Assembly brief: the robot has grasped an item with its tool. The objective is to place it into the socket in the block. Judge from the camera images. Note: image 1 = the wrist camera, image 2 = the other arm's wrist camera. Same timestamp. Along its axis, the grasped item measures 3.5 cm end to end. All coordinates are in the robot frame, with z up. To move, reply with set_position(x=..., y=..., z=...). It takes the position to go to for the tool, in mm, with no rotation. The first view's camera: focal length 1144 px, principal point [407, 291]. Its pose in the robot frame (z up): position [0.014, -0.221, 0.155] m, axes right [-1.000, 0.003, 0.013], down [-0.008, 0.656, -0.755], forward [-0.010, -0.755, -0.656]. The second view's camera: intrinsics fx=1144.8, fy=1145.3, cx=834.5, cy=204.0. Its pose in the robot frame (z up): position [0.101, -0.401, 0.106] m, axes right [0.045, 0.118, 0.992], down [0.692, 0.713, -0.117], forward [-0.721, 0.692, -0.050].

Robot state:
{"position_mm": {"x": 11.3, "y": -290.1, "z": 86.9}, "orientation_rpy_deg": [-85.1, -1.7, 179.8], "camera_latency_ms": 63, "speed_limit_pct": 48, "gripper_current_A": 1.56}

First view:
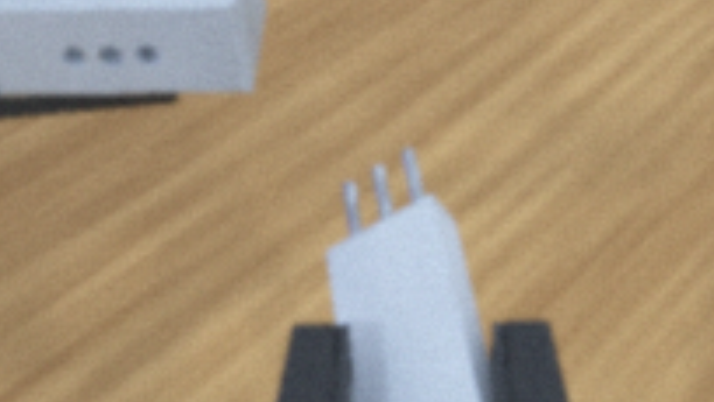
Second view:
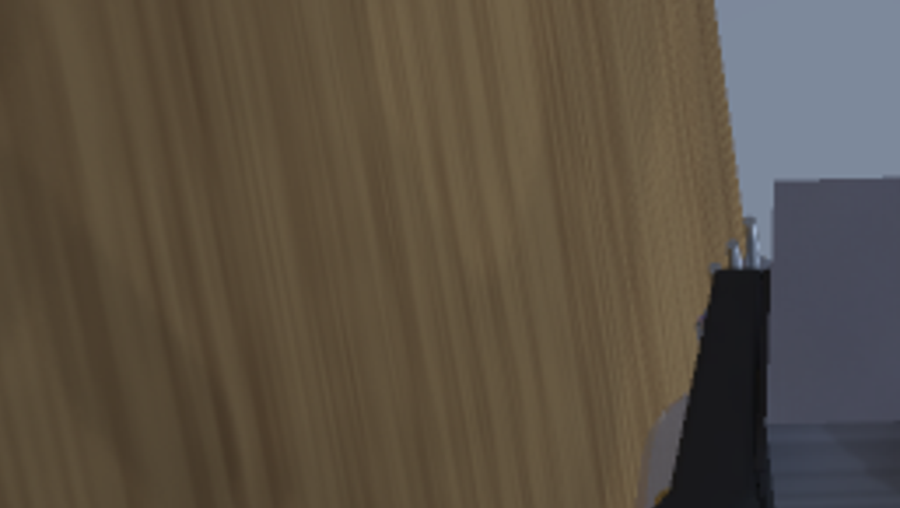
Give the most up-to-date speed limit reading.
48%

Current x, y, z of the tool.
{"x": 11.3, "y": -290.1, "z": 86.9}
